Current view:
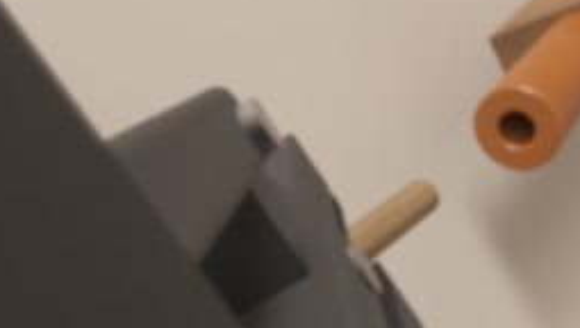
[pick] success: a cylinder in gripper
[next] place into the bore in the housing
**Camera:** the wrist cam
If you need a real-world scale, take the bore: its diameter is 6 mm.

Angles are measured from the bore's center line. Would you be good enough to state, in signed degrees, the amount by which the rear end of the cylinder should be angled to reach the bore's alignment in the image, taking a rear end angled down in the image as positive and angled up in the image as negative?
+8.2°

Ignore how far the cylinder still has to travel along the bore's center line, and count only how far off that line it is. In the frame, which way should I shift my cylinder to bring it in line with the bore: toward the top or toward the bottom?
bottom

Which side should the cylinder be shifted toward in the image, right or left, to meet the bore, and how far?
Right, 1 mm

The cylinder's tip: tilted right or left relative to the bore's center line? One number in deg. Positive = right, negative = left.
-0.2
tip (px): (422, 197)
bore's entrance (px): (515, 129)
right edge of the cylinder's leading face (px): (439, 200)
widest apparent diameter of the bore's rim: 39 px
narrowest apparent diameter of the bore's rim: 34 px
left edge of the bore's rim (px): (497, 126)
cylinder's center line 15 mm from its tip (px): (379, 229)
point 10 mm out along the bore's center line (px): (497, 151)
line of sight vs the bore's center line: 26.0°
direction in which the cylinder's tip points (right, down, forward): [0.46, -0.18, 0.87]
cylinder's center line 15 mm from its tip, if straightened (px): (378, 245)
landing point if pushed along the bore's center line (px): (513, 96)
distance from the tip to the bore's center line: 6 mm
